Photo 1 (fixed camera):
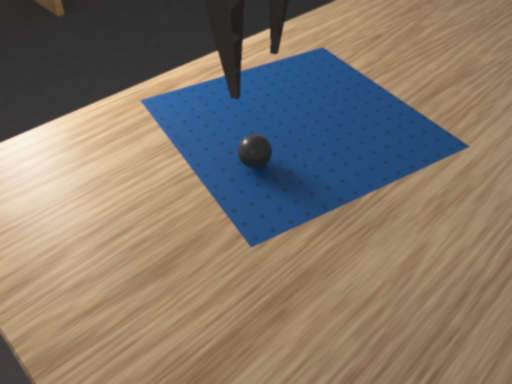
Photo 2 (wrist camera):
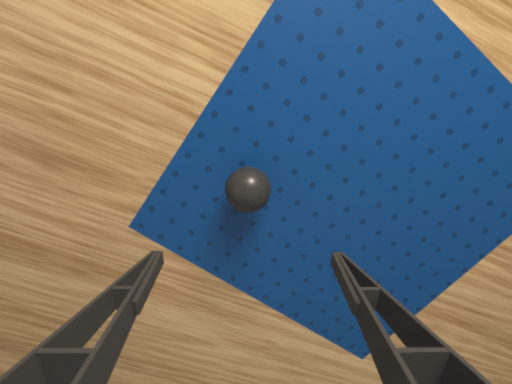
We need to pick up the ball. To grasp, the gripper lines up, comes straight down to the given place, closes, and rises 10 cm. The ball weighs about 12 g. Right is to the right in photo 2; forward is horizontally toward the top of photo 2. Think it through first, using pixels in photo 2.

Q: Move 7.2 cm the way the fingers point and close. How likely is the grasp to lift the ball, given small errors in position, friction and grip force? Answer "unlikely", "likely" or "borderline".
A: Open fingertips: (193, 195) and (303, 196)
Their height above the table: 2.8 cm
Way in: clear.
The fingers overlap it by 0.5 cm from their tips.
They meet a corner or a slope.
That's too steep for friction to hold.
Answer: unlikely
